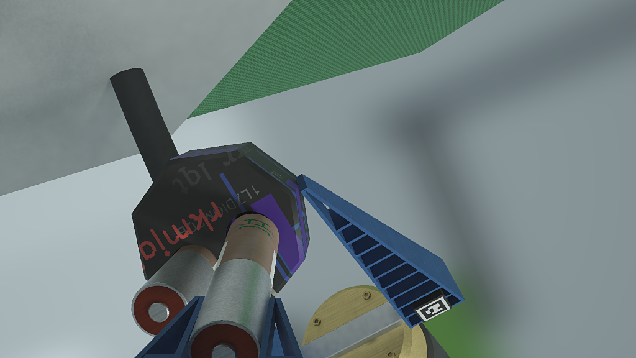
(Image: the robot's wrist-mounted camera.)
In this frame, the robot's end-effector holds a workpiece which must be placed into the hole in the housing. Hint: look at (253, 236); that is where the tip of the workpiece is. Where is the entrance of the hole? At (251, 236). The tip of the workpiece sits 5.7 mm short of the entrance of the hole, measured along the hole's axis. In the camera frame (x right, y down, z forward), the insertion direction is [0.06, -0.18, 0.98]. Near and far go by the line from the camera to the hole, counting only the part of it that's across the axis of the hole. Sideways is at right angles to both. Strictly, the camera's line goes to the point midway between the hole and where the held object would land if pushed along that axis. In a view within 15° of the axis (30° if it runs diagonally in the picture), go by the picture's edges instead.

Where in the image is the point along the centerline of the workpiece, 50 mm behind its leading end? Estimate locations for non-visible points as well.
(233, 317)

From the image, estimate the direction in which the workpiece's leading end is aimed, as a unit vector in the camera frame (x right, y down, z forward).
[0.00, -0.34, 0.94]

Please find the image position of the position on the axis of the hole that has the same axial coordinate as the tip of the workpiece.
(248, 240)

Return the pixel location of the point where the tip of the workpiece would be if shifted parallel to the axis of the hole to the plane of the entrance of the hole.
(256, 232)

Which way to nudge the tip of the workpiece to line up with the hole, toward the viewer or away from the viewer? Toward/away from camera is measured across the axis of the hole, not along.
away

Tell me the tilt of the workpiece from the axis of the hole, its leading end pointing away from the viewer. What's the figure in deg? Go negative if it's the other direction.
-6

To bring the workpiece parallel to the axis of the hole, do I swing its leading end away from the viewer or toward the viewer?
away

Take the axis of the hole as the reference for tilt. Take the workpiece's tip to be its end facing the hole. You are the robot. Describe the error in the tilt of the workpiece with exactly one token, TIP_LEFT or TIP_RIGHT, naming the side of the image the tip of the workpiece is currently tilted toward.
TIP_LEFT
